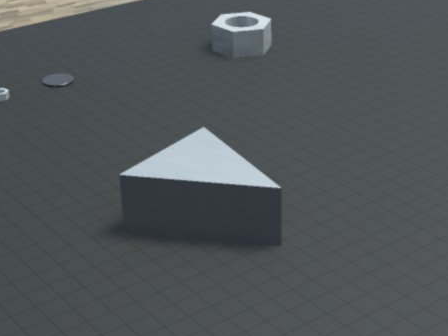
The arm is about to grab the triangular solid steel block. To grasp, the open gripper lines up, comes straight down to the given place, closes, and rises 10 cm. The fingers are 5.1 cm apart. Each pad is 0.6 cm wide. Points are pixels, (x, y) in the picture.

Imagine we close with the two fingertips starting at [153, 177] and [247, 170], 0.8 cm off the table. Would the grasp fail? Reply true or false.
true
